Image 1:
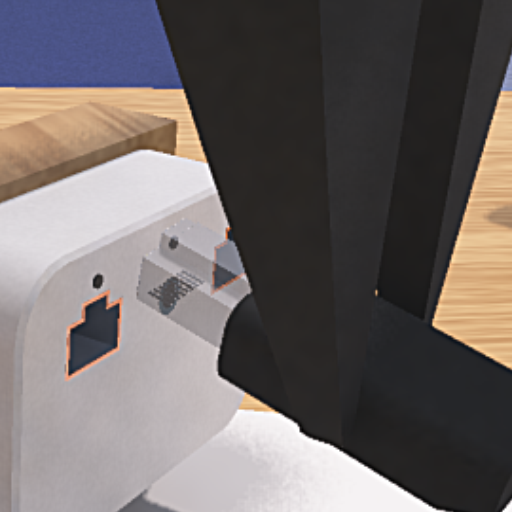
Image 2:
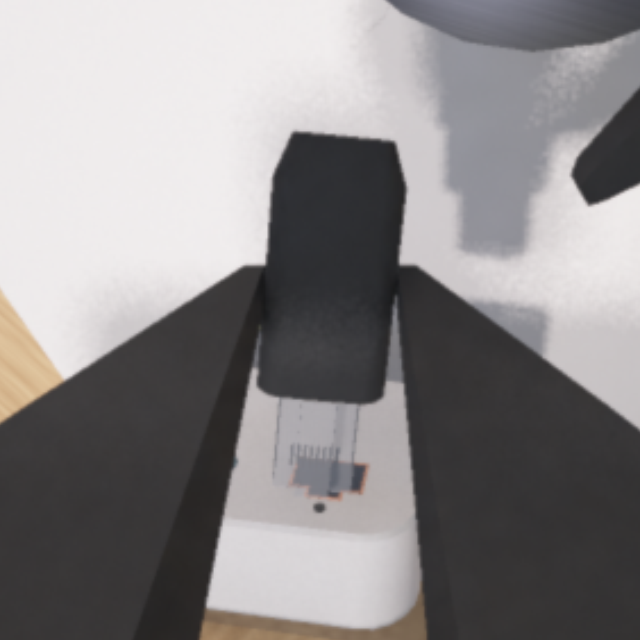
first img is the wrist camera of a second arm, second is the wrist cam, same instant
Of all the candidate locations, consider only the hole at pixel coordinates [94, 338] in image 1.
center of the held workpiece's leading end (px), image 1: [166, 259]
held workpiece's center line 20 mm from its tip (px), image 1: [294, 333]
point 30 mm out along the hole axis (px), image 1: [290, 401]
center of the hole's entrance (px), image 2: [329, 474]
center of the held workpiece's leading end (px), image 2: [312, 480]
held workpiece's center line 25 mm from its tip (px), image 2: [326, 321]
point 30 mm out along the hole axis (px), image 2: [326, 323]
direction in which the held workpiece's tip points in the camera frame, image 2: [-0.10, 0.97, 0.21]
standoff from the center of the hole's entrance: 10.8 mm
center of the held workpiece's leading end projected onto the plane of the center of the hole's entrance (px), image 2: [313, 534]
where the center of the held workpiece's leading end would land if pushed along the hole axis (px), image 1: [97, 240]

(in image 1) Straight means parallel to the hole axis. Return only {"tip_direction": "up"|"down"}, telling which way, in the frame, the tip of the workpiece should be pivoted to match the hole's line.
{"tip_direction": "down"}

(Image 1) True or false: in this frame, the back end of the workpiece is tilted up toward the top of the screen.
False

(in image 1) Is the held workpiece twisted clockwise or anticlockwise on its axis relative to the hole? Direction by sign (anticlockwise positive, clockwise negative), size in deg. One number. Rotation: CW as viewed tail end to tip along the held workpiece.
9

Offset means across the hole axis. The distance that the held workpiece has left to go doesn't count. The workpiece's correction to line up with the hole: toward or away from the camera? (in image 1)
Away

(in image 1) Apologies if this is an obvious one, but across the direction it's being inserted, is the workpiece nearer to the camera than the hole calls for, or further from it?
nearer

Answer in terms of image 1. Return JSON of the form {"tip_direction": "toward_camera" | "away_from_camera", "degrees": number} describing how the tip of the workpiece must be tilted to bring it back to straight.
{"tip_direction": "away_from_camera", "degrees": 3}

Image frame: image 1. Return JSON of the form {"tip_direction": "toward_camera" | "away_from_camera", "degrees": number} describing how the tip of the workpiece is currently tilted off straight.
{"tip_direction": "toward_camera", "degrees": 3}
